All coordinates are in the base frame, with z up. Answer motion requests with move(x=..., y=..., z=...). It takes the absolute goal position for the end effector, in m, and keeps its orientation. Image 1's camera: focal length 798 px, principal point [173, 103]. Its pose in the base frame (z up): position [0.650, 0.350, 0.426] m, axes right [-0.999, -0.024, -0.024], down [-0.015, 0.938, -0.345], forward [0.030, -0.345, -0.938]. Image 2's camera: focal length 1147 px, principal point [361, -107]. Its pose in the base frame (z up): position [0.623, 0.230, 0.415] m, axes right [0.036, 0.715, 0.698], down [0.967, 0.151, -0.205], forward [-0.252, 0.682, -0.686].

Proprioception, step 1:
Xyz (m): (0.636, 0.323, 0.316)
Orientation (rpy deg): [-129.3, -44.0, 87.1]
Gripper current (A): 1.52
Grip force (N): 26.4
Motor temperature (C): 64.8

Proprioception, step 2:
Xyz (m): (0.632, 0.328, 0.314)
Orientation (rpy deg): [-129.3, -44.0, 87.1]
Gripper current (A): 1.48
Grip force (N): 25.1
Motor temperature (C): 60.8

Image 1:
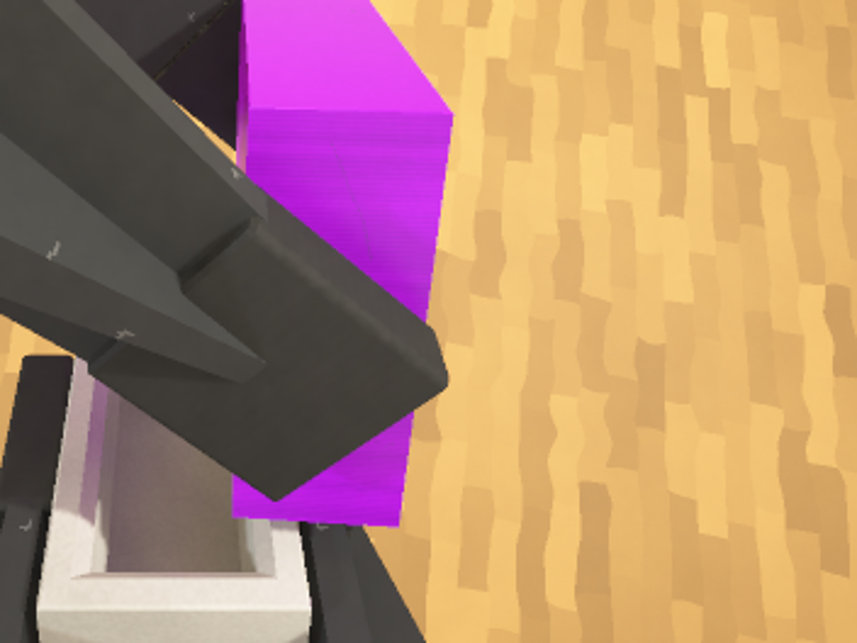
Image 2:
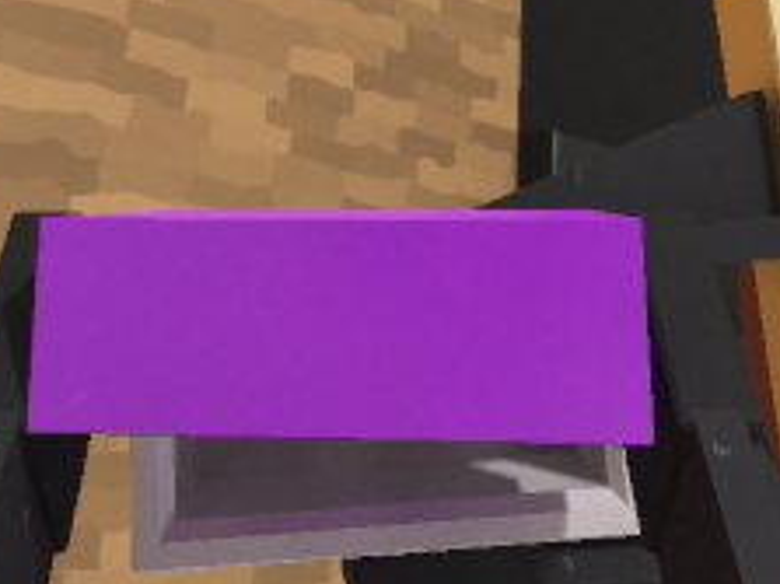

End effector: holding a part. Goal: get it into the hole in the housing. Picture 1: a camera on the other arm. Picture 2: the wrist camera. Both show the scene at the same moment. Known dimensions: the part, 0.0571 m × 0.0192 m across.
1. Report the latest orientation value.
[-129.3, -44.0, 87.1]

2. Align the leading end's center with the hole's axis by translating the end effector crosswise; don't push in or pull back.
move(x=0.650, y=0.328, z=0.314)

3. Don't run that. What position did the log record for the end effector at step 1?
(0.636, 0.323, 0.316)
